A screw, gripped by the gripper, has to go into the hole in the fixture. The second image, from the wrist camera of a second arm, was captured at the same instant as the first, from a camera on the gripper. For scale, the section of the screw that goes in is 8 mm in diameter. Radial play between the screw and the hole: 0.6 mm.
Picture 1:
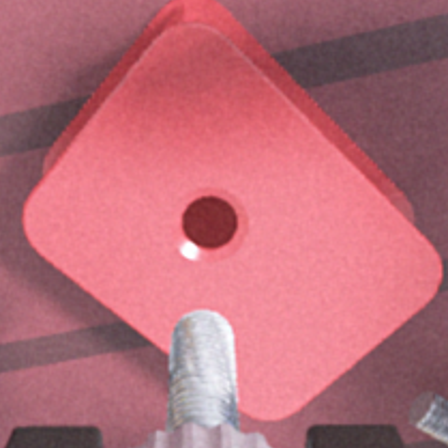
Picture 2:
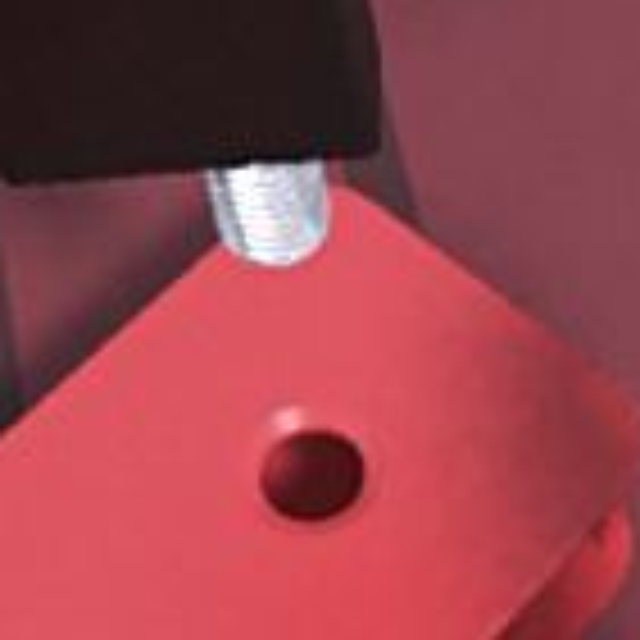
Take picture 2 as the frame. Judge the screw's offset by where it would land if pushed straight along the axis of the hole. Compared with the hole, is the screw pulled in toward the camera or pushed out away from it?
Pushed out
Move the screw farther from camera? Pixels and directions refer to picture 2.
No
